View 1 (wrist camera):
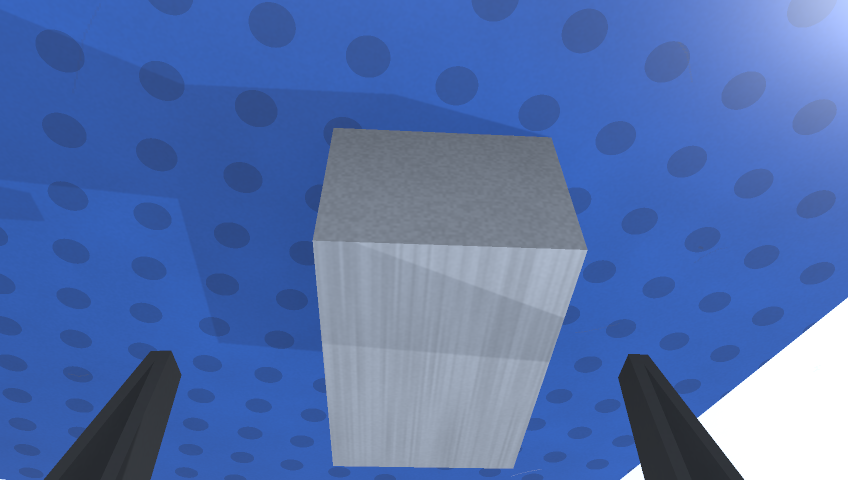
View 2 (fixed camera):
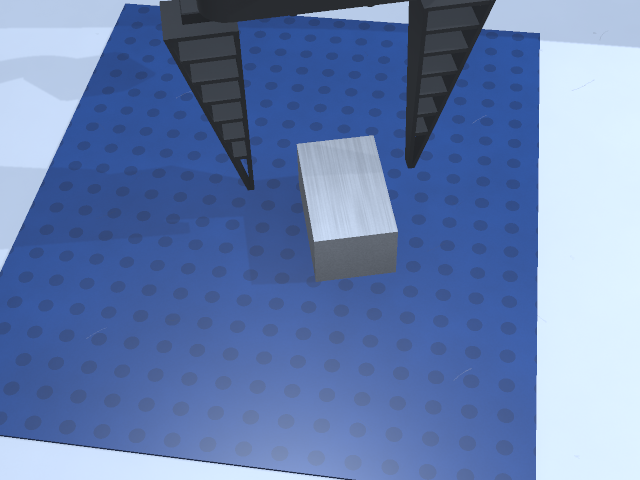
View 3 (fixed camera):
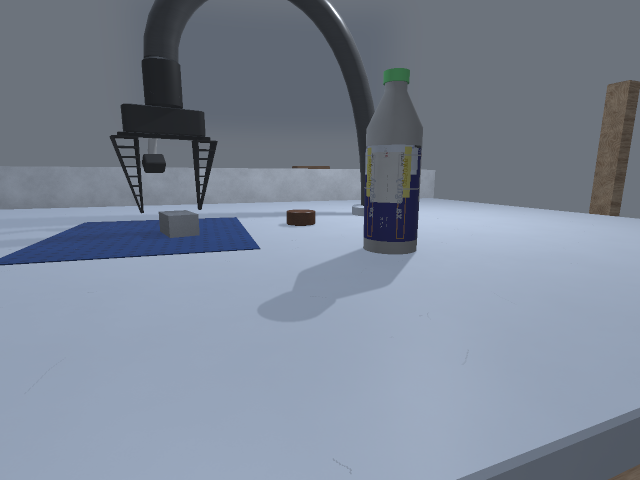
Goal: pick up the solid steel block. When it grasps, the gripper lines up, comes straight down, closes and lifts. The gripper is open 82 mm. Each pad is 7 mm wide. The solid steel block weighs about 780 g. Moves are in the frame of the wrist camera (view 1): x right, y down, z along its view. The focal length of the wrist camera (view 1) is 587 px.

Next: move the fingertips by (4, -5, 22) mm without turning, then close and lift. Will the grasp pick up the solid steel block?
Yes.

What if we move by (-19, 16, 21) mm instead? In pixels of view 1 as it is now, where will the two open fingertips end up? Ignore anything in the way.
(129, 418) and (504, 419)
